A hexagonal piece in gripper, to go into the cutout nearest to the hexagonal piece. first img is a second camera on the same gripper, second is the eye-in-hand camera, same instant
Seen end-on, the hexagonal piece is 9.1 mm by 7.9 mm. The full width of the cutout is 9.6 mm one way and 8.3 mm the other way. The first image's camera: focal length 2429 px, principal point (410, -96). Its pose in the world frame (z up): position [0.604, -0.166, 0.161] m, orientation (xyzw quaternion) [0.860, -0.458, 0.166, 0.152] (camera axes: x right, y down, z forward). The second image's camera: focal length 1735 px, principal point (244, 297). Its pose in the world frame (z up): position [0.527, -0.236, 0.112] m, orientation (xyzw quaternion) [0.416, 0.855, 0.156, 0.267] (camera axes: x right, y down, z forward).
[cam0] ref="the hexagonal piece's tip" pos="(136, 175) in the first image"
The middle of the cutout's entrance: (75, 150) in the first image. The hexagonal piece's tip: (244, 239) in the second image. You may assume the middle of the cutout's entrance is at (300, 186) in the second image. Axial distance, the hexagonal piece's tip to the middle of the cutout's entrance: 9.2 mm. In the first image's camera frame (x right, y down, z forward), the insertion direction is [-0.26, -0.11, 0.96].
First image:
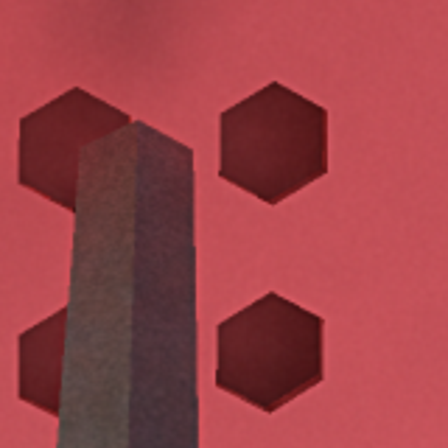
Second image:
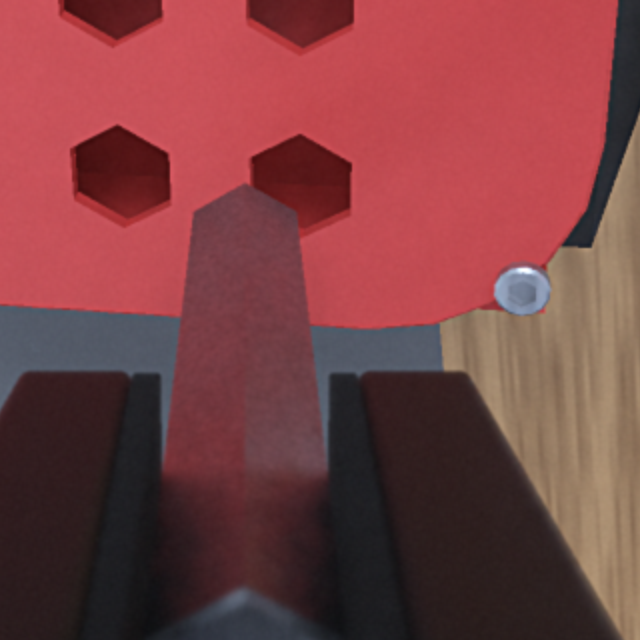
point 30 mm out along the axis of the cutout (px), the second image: (242, 390)
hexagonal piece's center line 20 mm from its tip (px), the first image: (131, 320)
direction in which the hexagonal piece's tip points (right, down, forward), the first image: [-0.09, -0.35, 0.93]
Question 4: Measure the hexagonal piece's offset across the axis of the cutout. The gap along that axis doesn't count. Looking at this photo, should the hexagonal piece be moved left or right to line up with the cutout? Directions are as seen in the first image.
It should be moved left.
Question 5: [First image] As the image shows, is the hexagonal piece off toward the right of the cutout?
Yes
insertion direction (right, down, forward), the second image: [0.16, -0.51, 0.85]
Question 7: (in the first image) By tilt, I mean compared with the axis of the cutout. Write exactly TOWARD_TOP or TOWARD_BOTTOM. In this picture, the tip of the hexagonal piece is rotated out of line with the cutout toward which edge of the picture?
TOWARD_TOP
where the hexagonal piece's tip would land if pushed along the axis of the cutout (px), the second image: (262, 185)
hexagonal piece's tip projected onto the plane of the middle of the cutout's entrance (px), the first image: (117, 148)
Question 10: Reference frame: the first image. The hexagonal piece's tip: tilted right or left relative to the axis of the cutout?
right
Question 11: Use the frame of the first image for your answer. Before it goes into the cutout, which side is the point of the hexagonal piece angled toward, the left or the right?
It's angled toward the right.
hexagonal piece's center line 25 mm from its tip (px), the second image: (244, 339)
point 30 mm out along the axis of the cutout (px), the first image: (136, 251)
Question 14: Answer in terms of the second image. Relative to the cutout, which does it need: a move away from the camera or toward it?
toward
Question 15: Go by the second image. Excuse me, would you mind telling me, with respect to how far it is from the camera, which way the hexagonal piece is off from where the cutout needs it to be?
Too far from the camera
